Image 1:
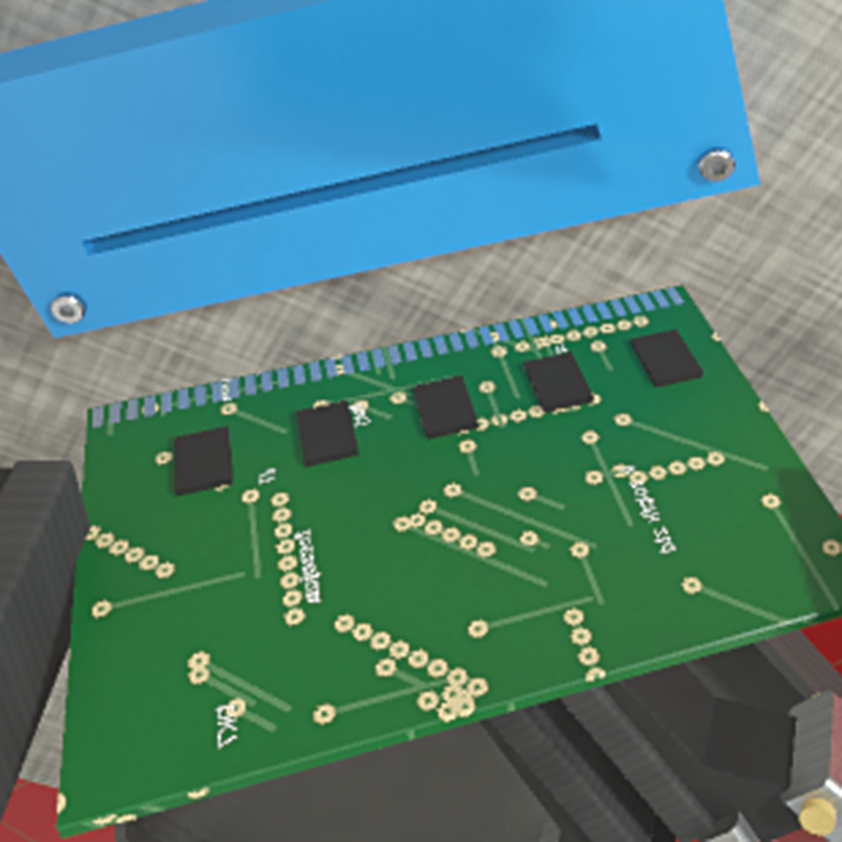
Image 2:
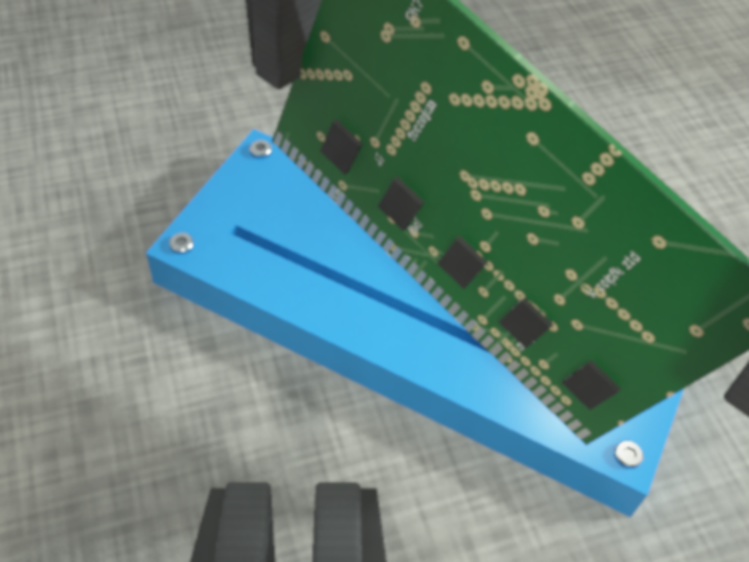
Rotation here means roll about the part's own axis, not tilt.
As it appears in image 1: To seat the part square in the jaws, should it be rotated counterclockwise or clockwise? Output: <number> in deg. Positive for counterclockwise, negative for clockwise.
-2
